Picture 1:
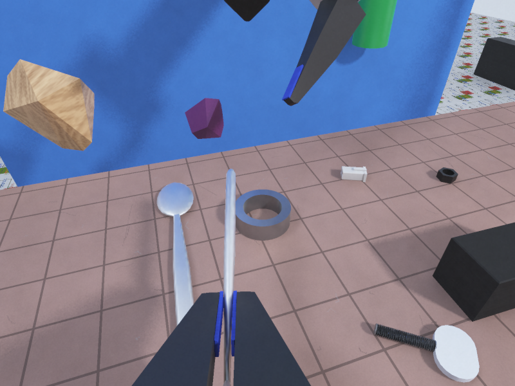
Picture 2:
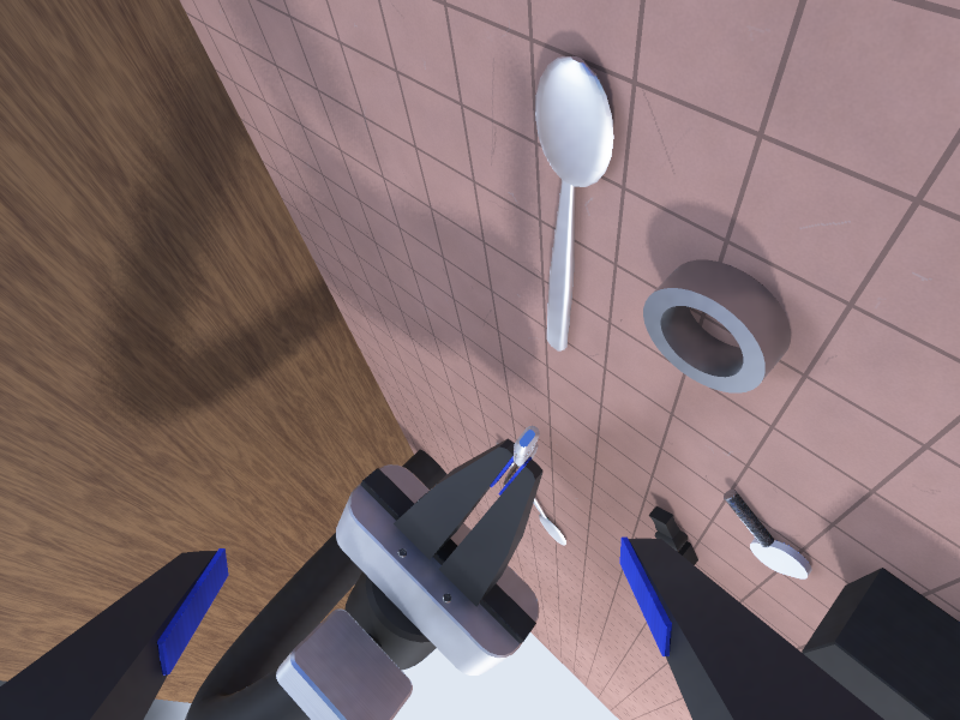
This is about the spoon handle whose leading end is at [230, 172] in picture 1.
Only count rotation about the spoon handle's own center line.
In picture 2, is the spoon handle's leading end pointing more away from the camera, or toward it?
Toward
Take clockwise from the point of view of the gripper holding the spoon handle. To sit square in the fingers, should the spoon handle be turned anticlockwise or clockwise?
Anticlockwise
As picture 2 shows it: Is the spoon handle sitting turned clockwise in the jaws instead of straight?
No
